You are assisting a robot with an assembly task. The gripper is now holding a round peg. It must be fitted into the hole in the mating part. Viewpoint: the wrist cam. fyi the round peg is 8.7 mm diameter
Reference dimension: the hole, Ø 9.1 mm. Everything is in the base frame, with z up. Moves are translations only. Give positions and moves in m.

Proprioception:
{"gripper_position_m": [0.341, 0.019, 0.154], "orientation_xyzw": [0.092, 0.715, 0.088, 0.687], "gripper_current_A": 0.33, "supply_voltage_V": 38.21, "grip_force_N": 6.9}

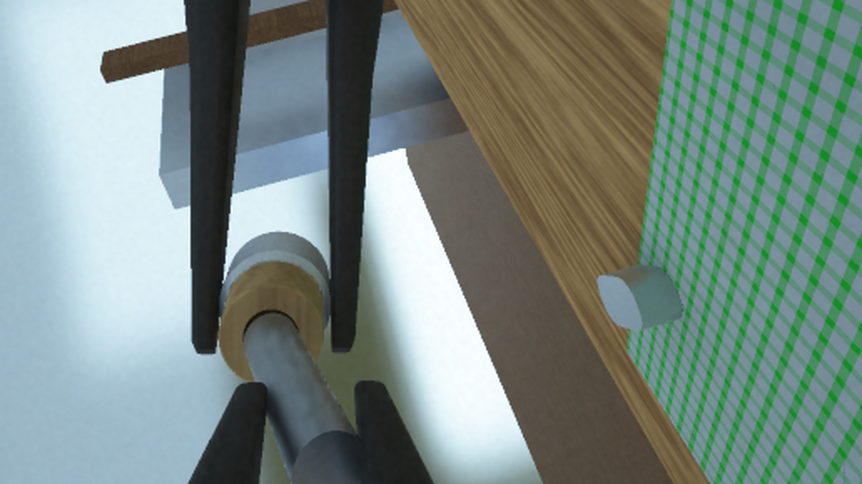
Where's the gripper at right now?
[0.341, 0.019, 0.154]
